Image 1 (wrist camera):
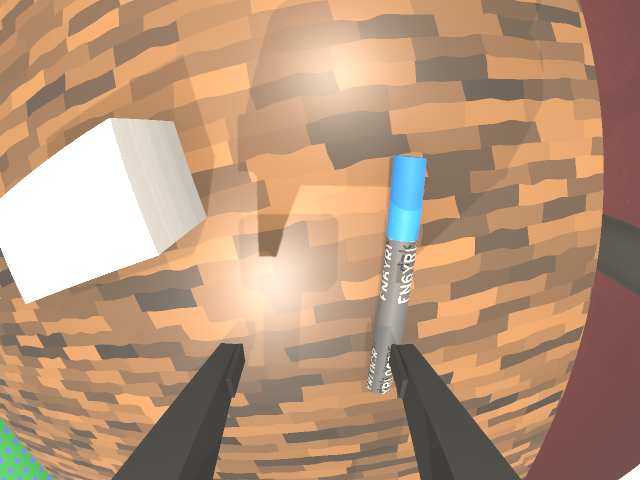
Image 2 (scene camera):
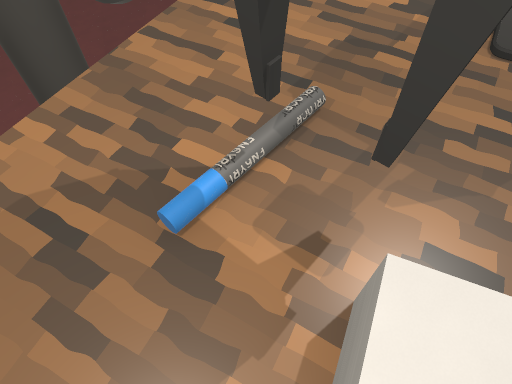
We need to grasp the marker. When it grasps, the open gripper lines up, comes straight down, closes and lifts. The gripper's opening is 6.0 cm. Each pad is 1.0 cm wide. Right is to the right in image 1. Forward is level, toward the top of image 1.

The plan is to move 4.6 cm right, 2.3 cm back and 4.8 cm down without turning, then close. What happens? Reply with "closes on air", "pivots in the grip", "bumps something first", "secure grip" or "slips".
secure grip

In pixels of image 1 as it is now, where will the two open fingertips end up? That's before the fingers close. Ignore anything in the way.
[345, 333] and [443, 329]
